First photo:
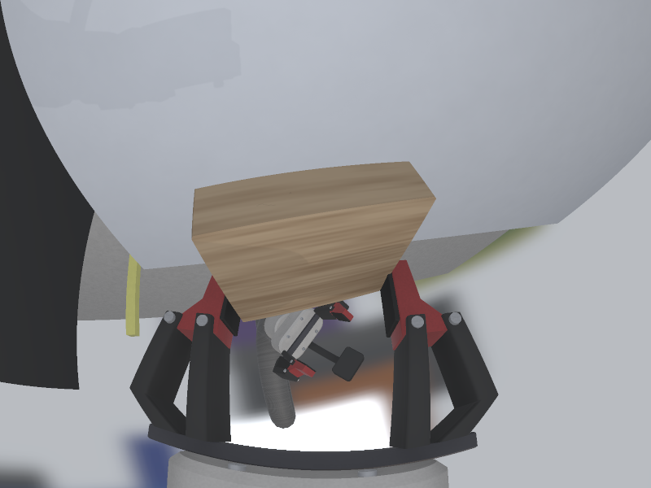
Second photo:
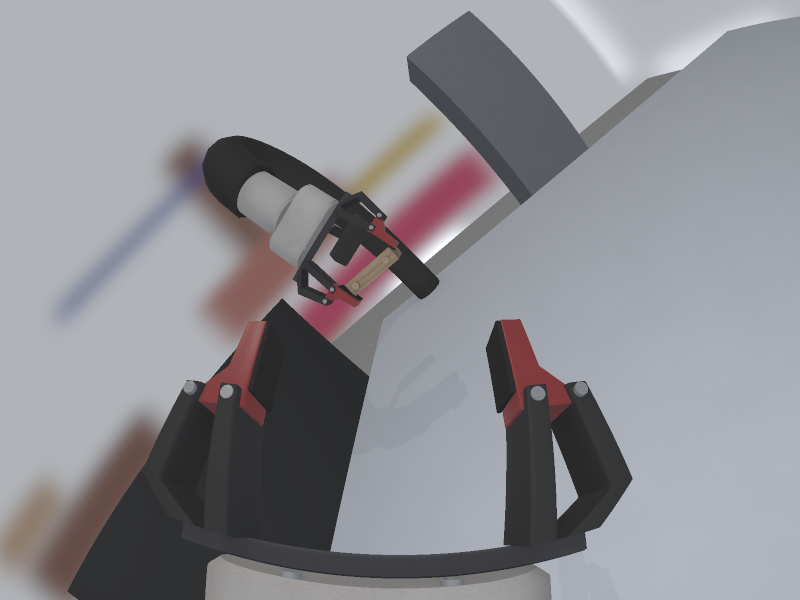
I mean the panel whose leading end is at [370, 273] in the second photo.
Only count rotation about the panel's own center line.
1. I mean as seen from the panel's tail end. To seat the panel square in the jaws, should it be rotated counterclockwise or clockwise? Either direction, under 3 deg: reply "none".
Clockwise
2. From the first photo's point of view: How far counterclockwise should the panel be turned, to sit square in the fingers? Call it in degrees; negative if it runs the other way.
-16
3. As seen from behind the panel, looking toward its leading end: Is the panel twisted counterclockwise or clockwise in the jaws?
Counterclockwise
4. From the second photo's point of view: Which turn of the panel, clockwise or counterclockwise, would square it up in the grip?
Counterclockwise
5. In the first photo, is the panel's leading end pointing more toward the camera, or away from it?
Away
